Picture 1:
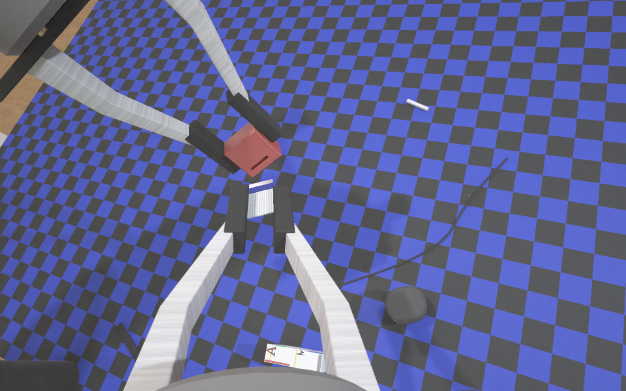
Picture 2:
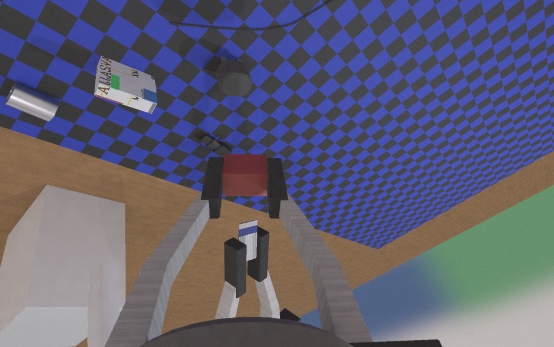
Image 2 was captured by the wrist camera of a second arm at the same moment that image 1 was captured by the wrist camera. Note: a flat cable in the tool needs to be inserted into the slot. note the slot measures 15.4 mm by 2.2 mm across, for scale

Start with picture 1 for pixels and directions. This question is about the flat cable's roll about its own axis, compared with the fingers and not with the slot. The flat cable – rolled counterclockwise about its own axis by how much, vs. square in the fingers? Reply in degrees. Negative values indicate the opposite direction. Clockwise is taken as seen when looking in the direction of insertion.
18
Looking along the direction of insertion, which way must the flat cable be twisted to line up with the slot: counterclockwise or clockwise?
counterclockwise
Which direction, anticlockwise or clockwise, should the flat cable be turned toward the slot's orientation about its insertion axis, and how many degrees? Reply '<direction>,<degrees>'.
anticlockwise,26
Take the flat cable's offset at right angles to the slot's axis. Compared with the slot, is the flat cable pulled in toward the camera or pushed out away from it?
Pulled in
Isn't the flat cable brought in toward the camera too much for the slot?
Yes
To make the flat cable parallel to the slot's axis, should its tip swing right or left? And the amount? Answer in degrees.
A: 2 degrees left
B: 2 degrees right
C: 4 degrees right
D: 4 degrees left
D
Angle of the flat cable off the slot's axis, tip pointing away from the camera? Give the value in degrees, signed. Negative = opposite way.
6
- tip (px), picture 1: [261, 182]
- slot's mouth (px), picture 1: [259, 163]
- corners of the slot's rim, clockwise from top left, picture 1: [249, 169], [266, 155], [268, 157], [251, 171]
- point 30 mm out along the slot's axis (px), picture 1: [262, 191]
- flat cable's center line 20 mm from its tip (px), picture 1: [260, 201]
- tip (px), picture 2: [248, 221]
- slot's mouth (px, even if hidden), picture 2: [242, 179]
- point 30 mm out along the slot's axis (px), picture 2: [242, 216]
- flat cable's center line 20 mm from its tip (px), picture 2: [247, 246]
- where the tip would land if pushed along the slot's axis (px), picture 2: [248, 184]
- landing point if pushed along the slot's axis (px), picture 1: [257, 154]
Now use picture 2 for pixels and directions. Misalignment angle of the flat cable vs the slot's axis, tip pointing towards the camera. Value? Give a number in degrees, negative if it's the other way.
-7
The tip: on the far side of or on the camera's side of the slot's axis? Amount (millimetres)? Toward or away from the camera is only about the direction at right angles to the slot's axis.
5.7 mm to the camera's side
